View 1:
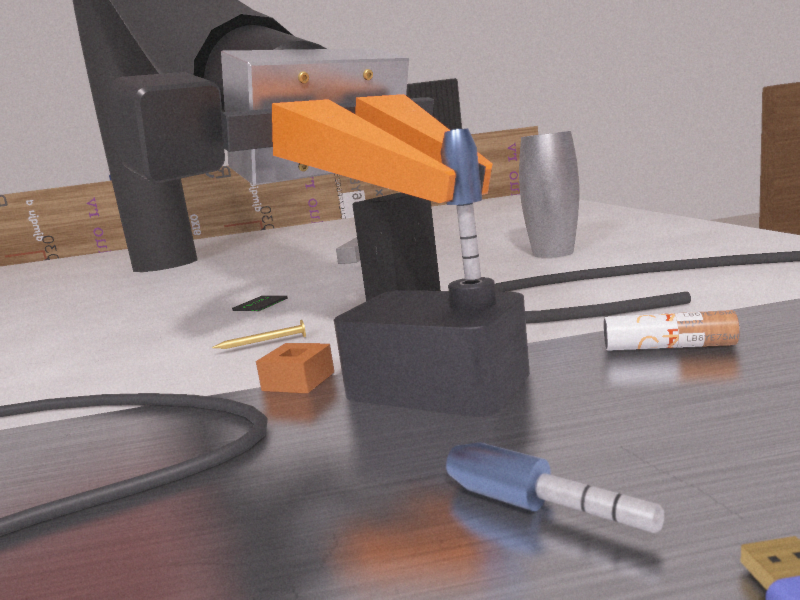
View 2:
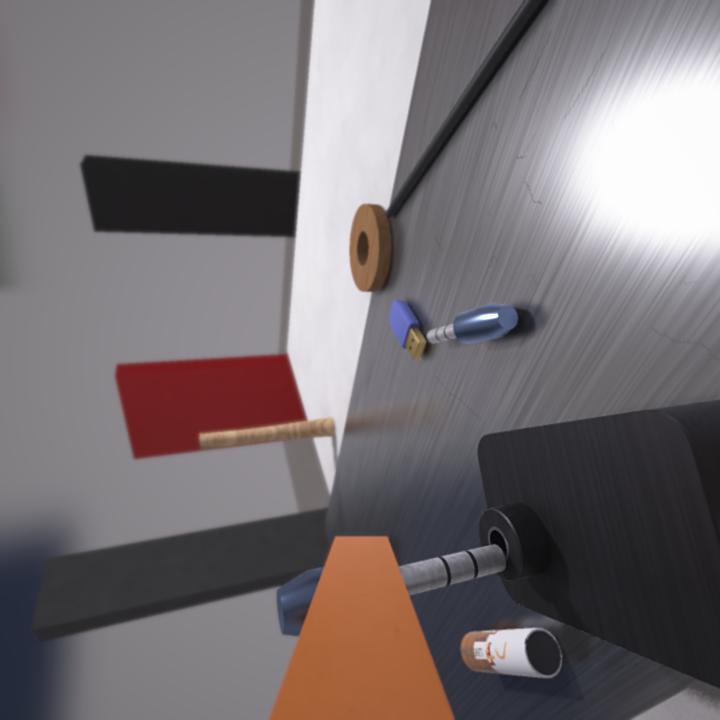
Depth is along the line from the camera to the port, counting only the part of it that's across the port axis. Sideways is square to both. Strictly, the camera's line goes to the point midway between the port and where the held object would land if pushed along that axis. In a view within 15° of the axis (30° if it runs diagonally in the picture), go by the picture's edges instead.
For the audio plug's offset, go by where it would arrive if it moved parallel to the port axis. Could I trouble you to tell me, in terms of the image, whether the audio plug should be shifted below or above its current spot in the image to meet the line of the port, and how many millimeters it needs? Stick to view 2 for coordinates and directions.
Above, 3.0 mm
